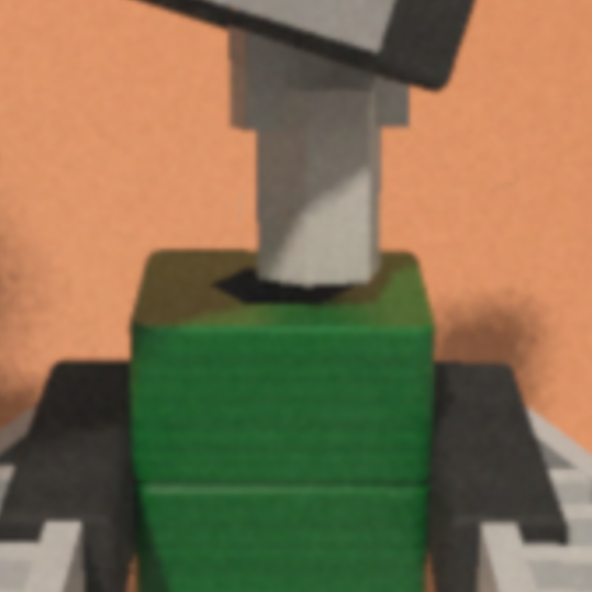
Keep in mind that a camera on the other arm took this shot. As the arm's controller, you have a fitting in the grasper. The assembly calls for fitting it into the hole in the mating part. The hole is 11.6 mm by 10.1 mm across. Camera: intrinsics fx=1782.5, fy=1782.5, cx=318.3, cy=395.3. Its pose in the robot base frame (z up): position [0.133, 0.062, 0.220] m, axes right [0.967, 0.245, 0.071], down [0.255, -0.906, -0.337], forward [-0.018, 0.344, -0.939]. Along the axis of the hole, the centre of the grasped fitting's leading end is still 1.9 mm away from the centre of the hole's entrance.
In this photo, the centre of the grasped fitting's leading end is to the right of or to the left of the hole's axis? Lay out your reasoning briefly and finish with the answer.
Tip at (319, 275), hole at (282, 285)
Gap along the axis ≈ 1.9 mm
Pushed straight in, it lands at (318, 299)
Its miss has a component of 36.2 px right
Scale that way ≈ 12.76 px/mm
Offset = 36.2 / 12.76 = 2.8 mm
Answer: Right
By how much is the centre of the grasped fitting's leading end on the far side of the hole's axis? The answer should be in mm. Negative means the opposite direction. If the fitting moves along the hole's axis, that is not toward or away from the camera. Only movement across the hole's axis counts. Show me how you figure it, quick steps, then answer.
Tip at (319, 275), hole at (282, 285)
Gap along the axis ≈ 1.9 mm
Pushed straight in, it lands at (318, 299)
Its miss has a component of 13.3 px to the near side
Scale that way ≈ 3.78 px/mm
Offset = 13.3 / 3.78 = 3.5 mm
Answer: -3.5
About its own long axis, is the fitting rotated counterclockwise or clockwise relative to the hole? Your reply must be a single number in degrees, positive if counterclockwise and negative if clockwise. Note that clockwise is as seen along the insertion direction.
17
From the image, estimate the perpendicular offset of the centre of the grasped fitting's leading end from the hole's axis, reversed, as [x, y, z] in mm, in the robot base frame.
[-3.1, 1.6, -2.8]
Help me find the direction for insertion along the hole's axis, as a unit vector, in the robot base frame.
[0.22, -0.73, -0.65]
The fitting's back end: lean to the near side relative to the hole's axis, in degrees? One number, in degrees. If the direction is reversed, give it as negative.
-7
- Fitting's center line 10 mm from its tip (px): (319, 144)
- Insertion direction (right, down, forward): [-0.01, 0.94, 0.35]
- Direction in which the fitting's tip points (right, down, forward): [0.00, 0.97, 0.23]
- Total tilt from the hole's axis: 7°
